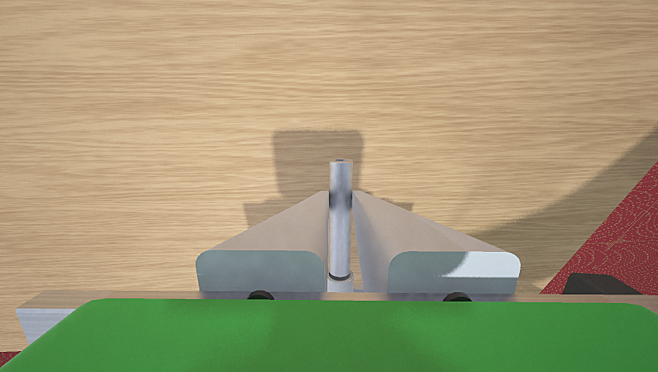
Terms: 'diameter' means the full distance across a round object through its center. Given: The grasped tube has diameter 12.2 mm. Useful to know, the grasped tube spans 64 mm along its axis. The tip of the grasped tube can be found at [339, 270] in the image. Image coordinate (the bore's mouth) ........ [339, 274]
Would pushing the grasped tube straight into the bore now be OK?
Yes. It's lined up and straight, so push it straight in.

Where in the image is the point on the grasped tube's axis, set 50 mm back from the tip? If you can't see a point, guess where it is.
[340, 187]

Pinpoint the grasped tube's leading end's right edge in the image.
[350, 270]

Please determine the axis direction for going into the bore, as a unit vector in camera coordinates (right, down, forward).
[0.00, 0.96, 0.28]

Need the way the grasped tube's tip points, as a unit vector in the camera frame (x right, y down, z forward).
[0.00, 0.96, 0.28]

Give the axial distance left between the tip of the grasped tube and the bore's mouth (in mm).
2 mm

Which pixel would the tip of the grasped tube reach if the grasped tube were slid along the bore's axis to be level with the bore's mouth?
[339, 274]

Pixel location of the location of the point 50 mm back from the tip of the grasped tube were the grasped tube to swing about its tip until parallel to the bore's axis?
[340, 187]
